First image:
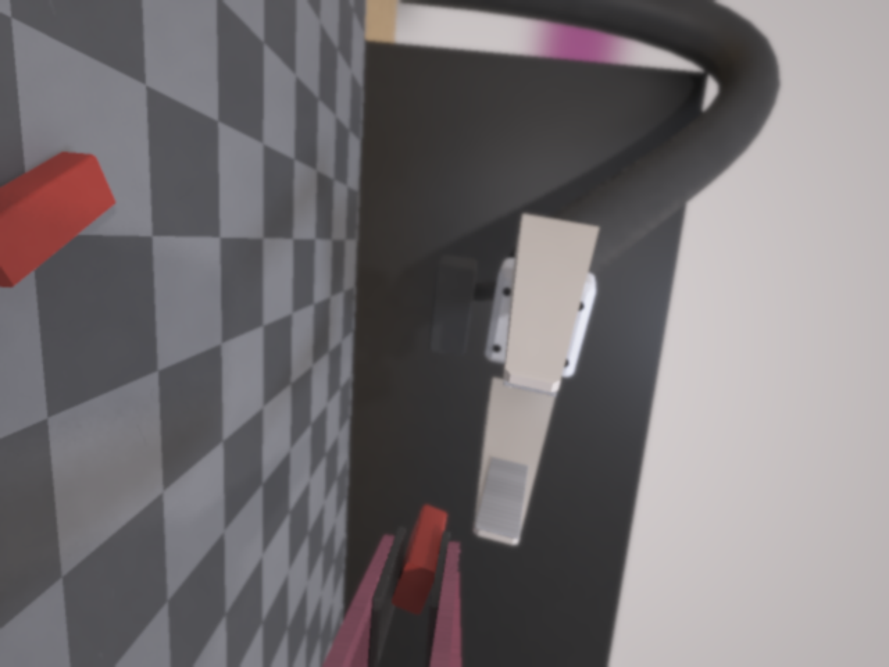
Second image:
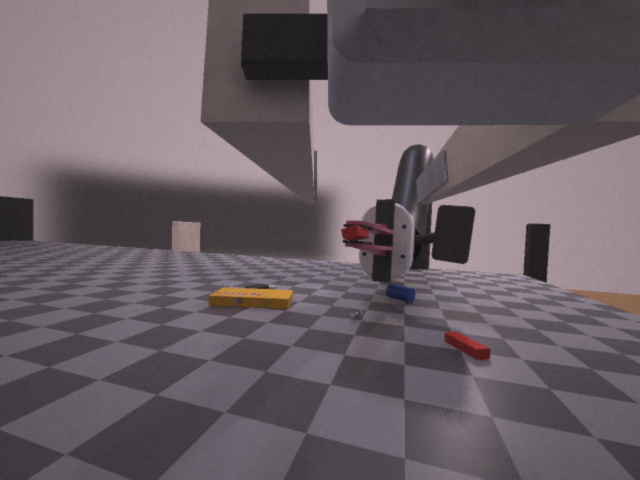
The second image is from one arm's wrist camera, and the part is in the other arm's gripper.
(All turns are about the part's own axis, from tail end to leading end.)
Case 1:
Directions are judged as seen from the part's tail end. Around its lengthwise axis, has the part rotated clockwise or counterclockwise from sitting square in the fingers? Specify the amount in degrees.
clockwise, 17°
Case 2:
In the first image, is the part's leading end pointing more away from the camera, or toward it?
away
